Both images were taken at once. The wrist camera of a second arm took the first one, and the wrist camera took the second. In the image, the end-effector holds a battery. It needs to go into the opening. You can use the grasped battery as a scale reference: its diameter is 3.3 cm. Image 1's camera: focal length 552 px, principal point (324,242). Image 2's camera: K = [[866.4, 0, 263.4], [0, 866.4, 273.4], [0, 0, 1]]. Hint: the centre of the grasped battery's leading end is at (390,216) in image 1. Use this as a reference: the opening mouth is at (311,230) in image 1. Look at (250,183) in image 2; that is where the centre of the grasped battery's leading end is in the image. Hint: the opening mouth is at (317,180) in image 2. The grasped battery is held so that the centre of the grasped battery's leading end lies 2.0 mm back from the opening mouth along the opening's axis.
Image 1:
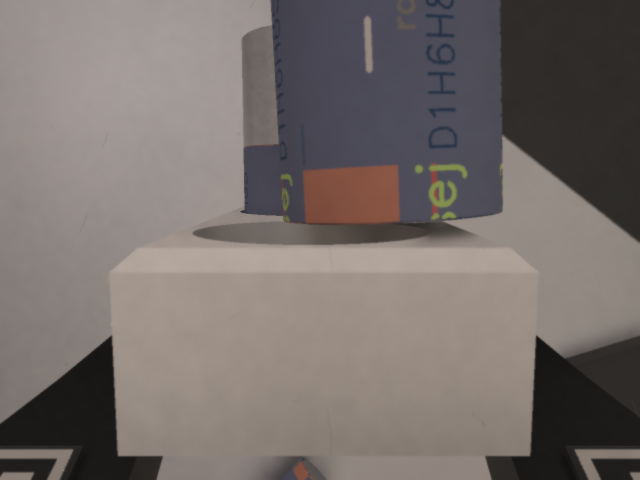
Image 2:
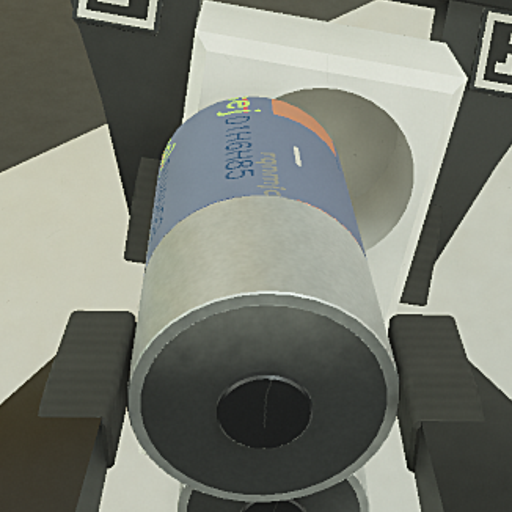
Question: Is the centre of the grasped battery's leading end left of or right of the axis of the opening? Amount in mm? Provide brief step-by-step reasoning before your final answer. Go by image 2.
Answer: Tip at (250,183), opening at (317,180)
Gap along the axis ≈ 2.0 mm
Pushed straight in, it lands at (250,178)
Its miss has a component of 66.8 px left
Scale that way ≈ 5.5 px/mm
Offset = 66.8 / 5.5 = 12.1 mm
Answer: 12.1 mm left

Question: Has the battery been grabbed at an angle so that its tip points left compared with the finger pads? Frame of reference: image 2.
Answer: Yes

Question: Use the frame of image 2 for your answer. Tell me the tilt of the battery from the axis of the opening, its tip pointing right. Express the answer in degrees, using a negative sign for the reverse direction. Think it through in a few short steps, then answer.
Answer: Tip at (250,183)
50 mm back along its center line: (261,351)
If it were straight, that would be at (243,345)
The difference has a component of 16.9 px right
At about 7.64 px/mm, that's 16.9 / 7.64 = 2.2 mm
Its back end leans asin(2.2 / 50) = 3° that way, so its tip points left
Answer: -3

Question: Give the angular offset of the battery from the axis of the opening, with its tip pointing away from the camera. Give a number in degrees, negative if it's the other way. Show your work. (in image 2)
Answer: If it were straight, the battery would be seen about 25° from end-on
It's seen about 26° from end-on
Its back end leans 26 - 25 = 1° farther from the camera, so its tip points closer to the camera
Answer: -1

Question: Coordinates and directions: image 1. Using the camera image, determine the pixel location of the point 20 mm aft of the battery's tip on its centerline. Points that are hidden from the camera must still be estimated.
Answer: (385,83)

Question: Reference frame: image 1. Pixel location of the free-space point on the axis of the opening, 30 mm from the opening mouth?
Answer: (310,23)

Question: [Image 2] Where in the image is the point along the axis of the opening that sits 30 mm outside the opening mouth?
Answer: (327,263)

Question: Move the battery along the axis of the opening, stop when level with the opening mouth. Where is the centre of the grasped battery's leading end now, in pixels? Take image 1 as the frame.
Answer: (390,229)
